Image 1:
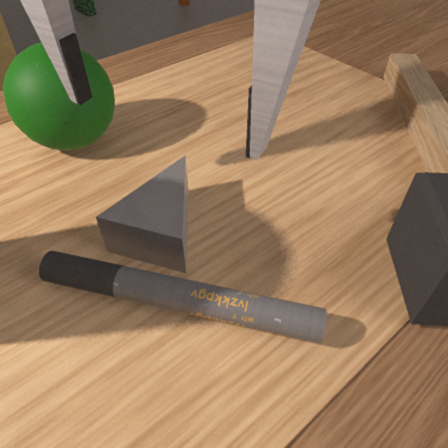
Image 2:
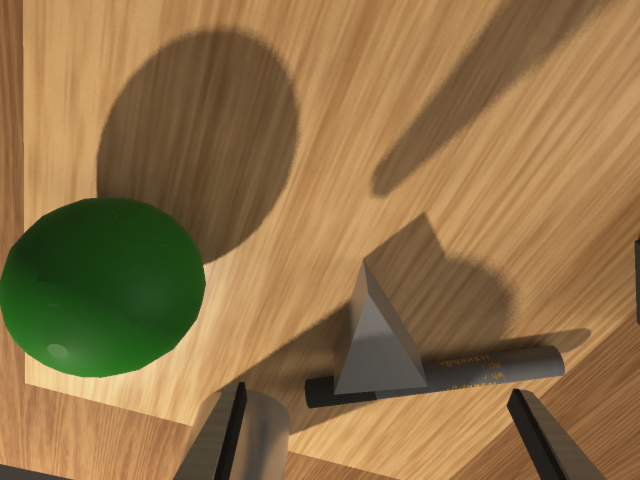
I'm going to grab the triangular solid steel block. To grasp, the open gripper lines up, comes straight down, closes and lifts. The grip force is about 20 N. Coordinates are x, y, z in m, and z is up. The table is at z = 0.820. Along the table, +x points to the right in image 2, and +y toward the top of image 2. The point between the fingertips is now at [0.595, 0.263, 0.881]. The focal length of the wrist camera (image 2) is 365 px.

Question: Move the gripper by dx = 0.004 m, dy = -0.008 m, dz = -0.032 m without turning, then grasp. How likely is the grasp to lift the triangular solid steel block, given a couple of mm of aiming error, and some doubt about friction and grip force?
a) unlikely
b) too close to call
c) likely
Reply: b

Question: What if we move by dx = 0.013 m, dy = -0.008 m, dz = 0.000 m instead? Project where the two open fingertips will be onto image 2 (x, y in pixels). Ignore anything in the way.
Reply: [283, 404] and [539, 411]

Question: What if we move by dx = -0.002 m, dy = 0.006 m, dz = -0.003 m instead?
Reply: [241, 373] and [504, 379]
